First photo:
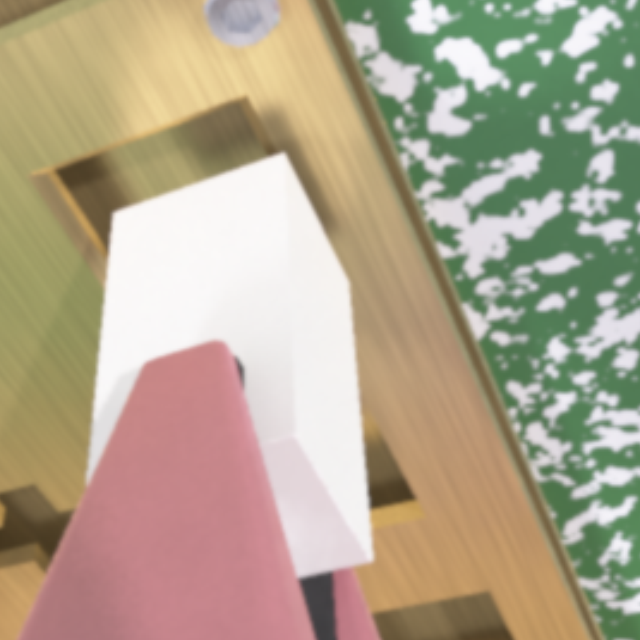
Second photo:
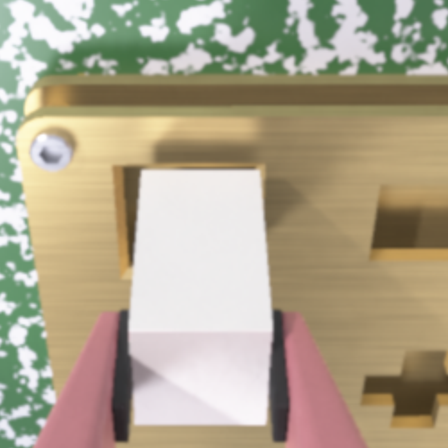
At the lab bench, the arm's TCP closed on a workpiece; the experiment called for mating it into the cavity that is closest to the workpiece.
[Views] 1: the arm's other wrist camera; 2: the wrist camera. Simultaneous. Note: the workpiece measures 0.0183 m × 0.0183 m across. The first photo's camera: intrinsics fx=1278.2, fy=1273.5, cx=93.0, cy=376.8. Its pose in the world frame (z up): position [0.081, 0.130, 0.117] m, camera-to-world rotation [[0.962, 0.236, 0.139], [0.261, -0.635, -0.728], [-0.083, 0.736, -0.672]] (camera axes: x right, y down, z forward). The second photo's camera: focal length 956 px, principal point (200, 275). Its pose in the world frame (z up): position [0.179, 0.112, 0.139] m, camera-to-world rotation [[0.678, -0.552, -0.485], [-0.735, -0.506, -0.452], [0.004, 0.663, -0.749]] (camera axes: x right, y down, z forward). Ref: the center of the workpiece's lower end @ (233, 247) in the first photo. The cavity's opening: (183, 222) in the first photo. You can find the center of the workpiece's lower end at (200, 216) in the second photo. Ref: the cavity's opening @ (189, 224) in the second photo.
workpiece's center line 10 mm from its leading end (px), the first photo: (233, 314)
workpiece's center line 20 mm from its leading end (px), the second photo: (200, 300)
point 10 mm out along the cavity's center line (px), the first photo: (180, 287)
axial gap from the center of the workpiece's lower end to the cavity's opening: 4 mm
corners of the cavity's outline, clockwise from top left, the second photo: (121, 171), (256, 171), (251, 272), (128, 273)
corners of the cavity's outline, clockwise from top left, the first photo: (45, 180), (238, 110), (317, 262), (136, 317)
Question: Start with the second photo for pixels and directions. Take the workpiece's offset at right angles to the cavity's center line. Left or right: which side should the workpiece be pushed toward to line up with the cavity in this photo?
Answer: left
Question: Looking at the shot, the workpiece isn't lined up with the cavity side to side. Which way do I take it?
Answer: Left
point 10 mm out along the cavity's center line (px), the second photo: (189, 263)
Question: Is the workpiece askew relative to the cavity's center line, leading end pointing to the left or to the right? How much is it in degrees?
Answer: 0.3° right
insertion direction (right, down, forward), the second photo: [0.00, -0.66, 0.75]
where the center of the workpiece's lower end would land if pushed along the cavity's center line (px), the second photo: (200, 201)
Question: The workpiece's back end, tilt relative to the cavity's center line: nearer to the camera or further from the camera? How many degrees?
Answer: 0.6° nearer
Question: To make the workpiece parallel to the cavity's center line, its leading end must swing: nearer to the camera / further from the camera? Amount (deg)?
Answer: 0.6° nearer
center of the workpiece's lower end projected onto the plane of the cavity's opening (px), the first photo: (233, 220)
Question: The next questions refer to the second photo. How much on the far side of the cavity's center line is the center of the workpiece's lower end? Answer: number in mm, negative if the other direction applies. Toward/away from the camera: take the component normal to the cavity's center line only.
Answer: -5
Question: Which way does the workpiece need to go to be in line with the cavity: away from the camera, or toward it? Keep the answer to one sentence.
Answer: It needs to go away from the camera.
